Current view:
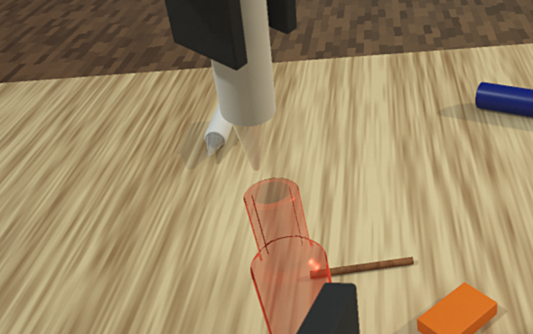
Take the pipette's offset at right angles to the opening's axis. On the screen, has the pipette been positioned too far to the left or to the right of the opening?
It has been positioned too far to the left.
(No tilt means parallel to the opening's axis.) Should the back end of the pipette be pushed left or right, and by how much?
Left, 5°
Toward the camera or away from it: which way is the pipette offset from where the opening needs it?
Away
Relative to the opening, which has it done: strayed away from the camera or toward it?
away
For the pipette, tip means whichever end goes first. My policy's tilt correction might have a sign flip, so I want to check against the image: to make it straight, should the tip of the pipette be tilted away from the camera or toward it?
The tip should be tilted toward the camera.
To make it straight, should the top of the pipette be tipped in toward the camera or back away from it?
It should be tipped 13 degrees back away from the camera.
